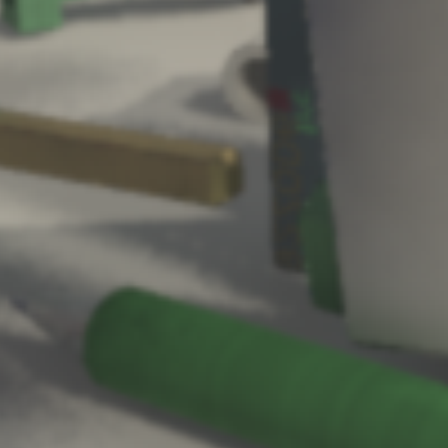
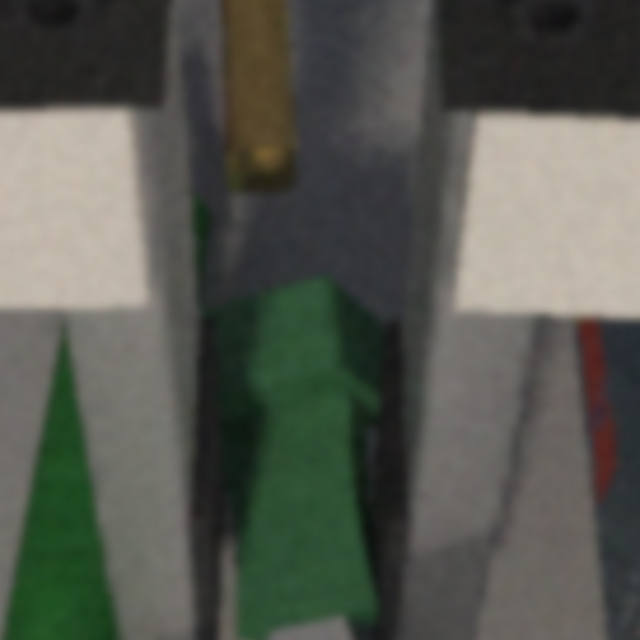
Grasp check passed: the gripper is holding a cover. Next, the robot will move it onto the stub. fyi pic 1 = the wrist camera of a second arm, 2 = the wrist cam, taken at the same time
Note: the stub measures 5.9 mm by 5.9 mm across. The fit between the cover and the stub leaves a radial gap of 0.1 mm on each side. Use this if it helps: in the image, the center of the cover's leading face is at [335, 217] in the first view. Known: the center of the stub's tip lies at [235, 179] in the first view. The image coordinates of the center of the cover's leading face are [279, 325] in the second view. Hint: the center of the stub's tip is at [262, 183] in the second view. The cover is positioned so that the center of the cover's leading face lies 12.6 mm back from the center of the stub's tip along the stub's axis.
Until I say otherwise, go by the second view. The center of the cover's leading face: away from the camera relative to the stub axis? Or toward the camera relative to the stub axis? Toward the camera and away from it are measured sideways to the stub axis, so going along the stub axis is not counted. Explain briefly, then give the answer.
The second view: leading end at [279, 325], stub at [262, 183]
The first view: leading end at [335, 217], stub at [235, 179]
Let g be the gap along the axis, d the offset away from the second view's camera, and s the offset to the right in the second view
s ≈ 0.9 mm
In the second view it looks 11.9 mm out along the axis: 0.81 g + 0.58 d = 11.9
In the first view it looks 2.2 mm across the axis (down is positive): 0.92 d - 0.38 s = 2.2
Solving: g = 12.7 mm, d = 2.8 mm
Answer: Away
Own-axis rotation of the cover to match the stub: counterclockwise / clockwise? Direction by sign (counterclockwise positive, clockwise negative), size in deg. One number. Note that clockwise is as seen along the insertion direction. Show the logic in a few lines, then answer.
Across its leading end, its midline runs from [198, 348] to [363, 302]
Matched to the stub, that would run from [188, 334] to [369, 316]
So it's rolled about 25° counterclockwise
Answer: -25
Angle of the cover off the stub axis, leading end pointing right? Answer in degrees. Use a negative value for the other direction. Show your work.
Leading end at [279, 325]
20 mm back along its center line: [308, 556]
If it were straight, that would be at [290, 544]
The difference has a component of 17.4 px right
At about 12.74 px/mm, that's 17.4 / 12.74 = 1.4 mm
Its rear end leans asin(1.4 / 20) = 4° that way, so its leading end points left
Answer: -4
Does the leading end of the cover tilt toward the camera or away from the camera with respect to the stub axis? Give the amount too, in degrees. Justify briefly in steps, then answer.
Leading end at [279, 325]
20 mm back along its center line: [308, 556]
If it were straight, that would be at [290, 544]
The difference has a component of 15.4 px away from the camera
At about 5.17 px/mm, that's 15.4 / 5.17 = 3.0 mm
Its rear end leans asin(3.0 / 20) = 9° that way, so its leading end points toward the camera
Answer: Toward, 9°
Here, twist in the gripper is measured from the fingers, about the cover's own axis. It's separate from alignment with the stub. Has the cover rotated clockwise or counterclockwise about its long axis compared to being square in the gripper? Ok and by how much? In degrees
Counterclockwise, 24°
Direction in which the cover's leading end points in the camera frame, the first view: [-0.87, -0.24, 0.43]
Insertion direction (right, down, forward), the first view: [-0.84, -0.11, 0.53]
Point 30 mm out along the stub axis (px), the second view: [277, 499]
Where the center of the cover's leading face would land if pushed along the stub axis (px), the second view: [273, 200]
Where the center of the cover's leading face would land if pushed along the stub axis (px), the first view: [240, 200]
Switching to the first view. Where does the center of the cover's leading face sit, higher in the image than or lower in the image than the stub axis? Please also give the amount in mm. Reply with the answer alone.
Lower, 2.2 mm
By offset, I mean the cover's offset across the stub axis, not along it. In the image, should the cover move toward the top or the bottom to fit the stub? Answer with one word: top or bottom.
top
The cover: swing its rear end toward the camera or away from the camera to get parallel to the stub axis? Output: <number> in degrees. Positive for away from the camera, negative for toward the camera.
-7
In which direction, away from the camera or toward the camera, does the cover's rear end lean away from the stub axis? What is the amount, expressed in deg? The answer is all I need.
Away, 7°
